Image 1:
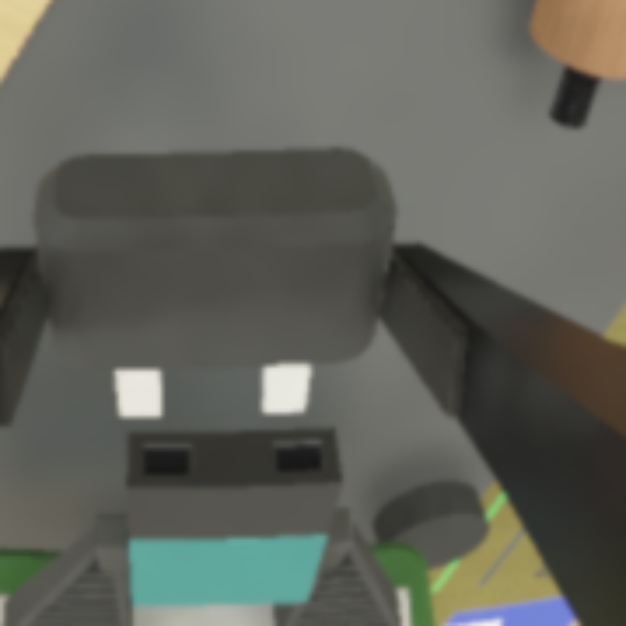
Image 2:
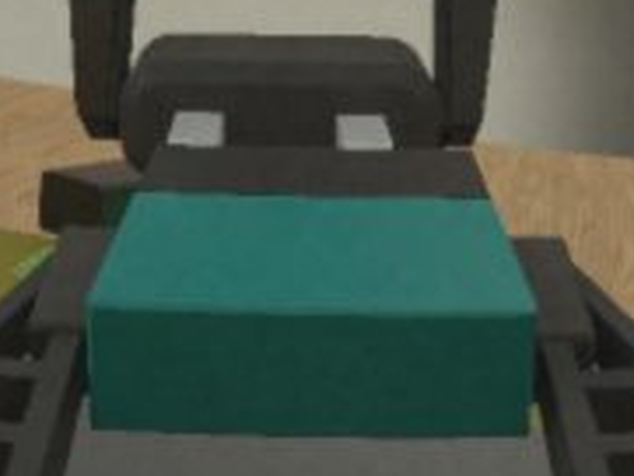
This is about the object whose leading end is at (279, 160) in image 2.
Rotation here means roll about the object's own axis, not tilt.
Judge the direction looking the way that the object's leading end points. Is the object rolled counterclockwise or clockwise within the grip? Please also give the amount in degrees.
0°
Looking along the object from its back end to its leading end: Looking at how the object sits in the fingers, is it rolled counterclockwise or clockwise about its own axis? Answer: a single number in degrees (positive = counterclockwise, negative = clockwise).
0
